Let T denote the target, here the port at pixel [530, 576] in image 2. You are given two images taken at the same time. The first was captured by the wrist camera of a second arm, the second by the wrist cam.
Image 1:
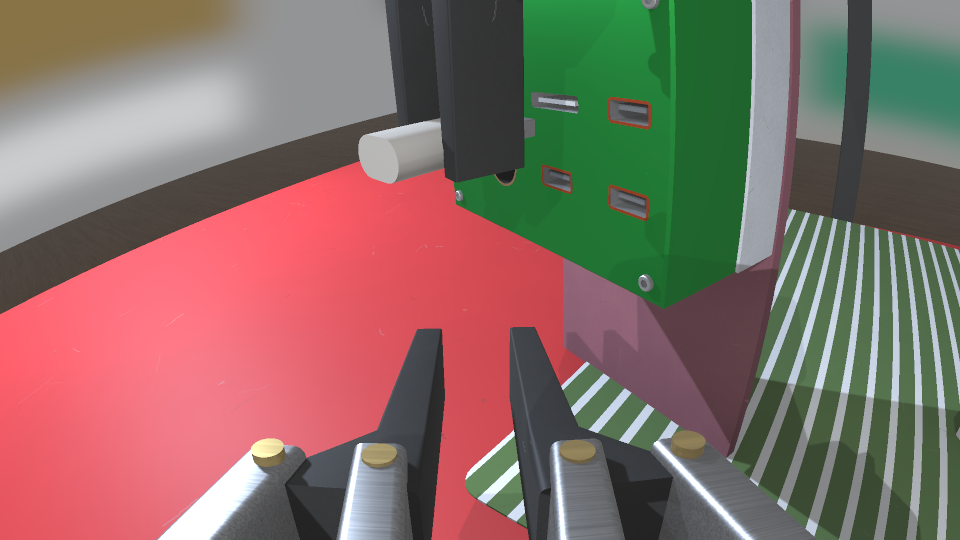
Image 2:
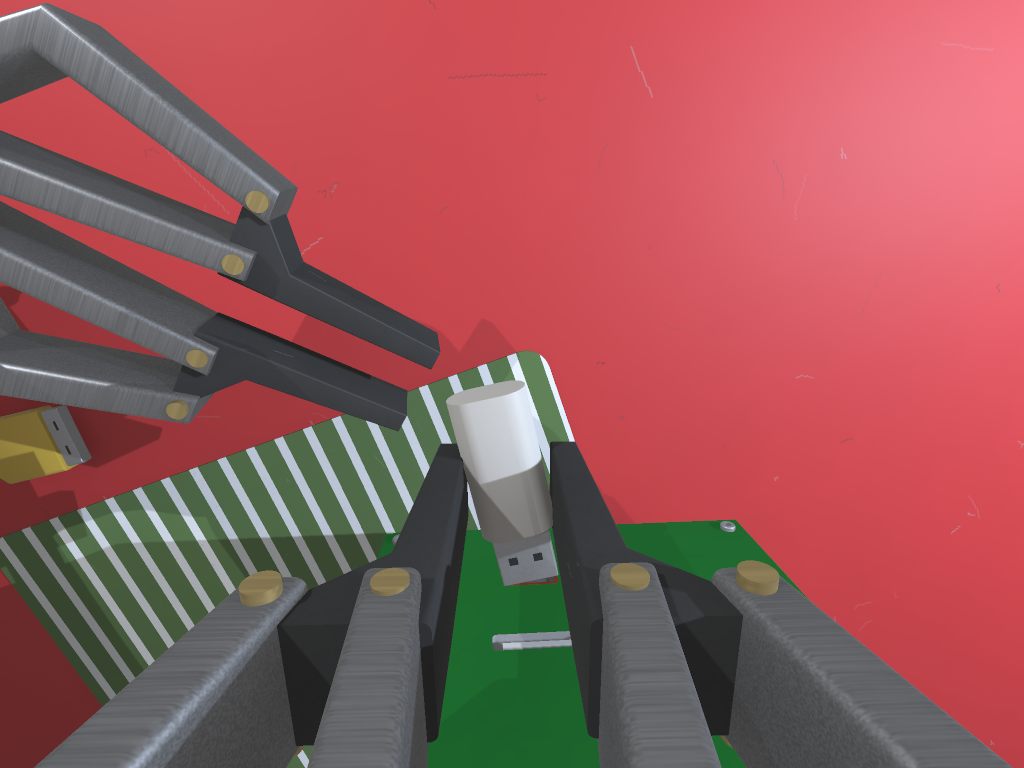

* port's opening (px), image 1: (556, 178)
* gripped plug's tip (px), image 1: (518, 124)
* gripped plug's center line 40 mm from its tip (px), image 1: (388, 155)
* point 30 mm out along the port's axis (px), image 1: (464, 201)
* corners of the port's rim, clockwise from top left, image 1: (543, 166), (570, 174), (570, 192), (543, 182)
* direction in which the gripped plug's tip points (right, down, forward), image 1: [0.73, -0.34, 0.59]
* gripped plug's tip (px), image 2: (530, 575)
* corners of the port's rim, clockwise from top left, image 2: (505, 571), (553, 569), (555, 581), (506, 583)
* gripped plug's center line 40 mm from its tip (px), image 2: (488, 405)
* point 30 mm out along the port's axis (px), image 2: (530, 469)
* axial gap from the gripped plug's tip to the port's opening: 13.2 mm
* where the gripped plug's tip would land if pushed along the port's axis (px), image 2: (530, 625)
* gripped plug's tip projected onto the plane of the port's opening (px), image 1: (557, 118)
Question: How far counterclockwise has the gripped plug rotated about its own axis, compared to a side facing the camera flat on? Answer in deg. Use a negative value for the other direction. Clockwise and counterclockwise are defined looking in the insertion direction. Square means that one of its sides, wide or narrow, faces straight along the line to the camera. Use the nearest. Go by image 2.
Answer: -6
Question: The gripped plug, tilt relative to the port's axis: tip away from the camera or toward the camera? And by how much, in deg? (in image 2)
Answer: away, 1°
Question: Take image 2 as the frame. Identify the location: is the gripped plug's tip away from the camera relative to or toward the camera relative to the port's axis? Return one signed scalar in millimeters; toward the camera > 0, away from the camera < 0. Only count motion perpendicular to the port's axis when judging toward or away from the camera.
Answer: 17.7
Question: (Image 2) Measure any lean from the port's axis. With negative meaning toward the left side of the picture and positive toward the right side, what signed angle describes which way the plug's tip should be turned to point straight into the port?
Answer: -12°
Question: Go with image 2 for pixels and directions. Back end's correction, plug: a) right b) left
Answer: a
